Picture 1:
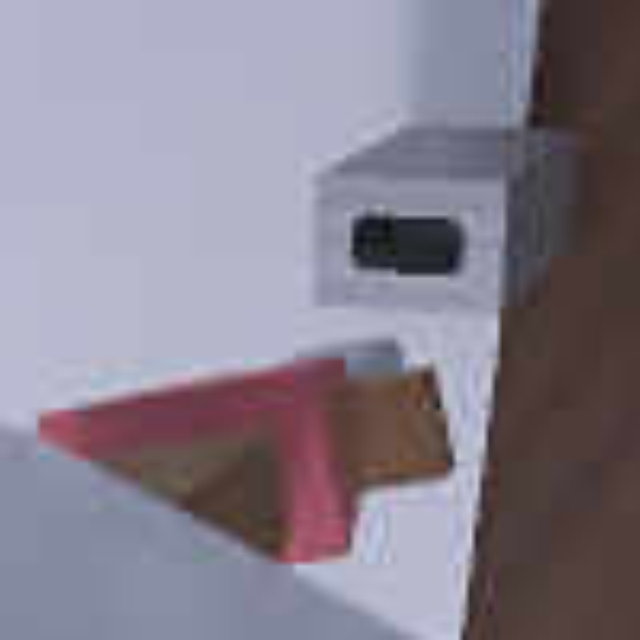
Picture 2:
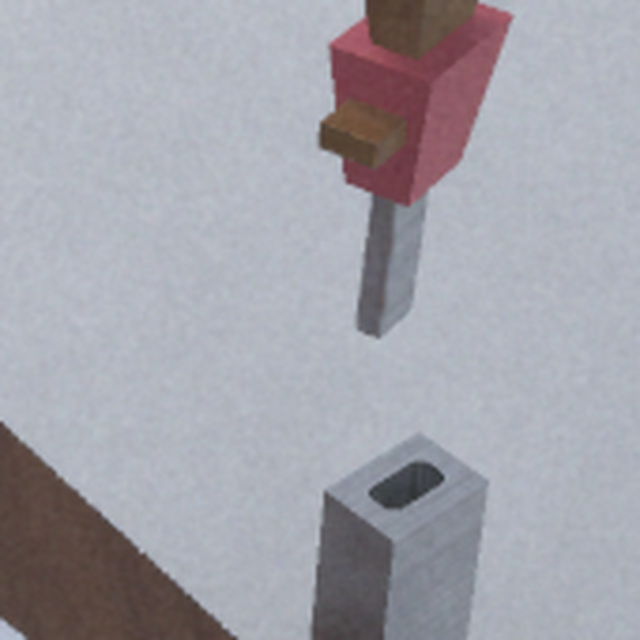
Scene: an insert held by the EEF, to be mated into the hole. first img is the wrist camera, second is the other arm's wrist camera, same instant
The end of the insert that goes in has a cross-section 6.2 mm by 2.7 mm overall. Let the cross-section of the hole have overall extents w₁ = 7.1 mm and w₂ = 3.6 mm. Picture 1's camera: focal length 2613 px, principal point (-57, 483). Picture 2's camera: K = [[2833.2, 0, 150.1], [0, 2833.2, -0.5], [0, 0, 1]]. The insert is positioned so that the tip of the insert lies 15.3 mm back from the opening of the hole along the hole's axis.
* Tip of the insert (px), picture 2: (383, 318)
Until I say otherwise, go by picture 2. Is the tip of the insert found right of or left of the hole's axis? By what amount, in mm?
Left, 4 mm
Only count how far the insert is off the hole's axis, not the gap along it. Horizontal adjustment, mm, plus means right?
4 mm
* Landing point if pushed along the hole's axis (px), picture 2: (368, 457)
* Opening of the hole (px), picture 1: (407, 245)
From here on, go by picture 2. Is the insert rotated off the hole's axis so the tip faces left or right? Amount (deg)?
Left, 1.3°
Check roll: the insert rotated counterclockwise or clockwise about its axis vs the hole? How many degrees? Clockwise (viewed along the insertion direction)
Counterclockwise, 14.8°
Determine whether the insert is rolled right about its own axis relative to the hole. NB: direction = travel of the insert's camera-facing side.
Yes
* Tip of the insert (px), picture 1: (351, 364)
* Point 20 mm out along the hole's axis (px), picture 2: (428, 300)
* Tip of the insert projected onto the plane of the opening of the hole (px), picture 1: (403, 319)
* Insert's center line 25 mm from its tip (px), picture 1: (205, 472)
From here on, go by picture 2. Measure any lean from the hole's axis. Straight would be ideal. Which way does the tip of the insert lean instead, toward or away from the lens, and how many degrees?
Toward the lens, 4.3°
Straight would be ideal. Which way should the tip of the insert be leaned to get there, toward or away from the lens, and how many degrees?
Away from the lens, 4.3°
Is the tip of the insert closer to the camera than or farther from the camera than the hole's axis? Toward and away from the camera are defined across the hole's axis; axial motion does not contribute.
Farther
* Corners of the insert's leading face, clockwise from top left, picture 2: (351, 329), (387, 296), (415, 307), (379, 341)
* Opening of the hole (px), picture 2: (407, 485)
